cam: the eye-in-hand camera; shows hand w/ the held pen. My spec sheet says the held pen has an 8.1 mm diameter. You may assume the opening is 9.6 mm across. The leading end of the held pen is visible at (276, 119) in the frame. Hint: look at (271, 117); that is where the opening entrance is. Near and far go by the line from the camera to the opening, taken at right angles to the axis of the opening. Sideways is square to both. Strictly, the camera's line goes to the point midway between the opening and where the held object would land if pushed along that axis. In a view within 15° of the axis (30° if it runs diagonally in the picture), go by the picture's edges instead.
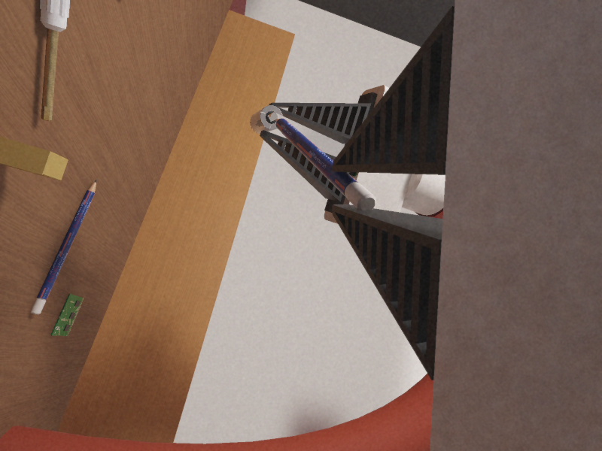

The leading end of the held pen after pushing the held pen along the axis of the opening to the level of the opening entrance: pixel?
(268, 122)

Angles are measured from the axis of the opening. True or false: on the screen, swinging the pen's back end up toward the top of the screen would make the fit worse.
False

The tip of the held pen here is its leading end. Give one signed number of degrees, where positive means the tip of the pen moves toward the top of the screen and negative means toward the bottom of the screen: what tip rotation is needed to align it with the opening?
-18

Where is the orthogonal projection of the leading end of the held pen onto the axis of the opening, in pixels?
(279, 113)

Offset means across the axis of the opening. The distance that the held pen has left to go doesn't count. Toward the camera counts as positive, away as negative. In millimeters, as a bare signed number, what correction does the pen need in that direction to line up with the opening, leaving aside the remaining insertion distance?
-4.3

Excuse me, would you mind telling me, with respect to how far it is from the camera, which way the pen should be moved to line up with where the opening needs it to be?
Farther from the camera

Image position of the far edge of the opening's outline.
(277, 114)

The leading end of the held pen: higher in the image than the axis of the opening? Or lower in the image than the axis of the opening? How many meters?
lower, 0.0025 m

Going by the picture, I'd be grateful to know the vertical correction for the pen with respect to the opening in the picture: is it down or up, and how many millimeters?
Up, 2.5 mm

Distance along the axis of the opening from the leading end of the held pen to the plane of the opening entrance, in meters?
Unclear at this size: probably 0.0140 to 0.0440 m. A closer look would help.

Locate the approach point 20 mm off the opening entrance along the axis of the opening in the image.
(279, 113)

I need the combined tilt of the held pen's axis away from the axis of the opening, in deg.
20 degrees
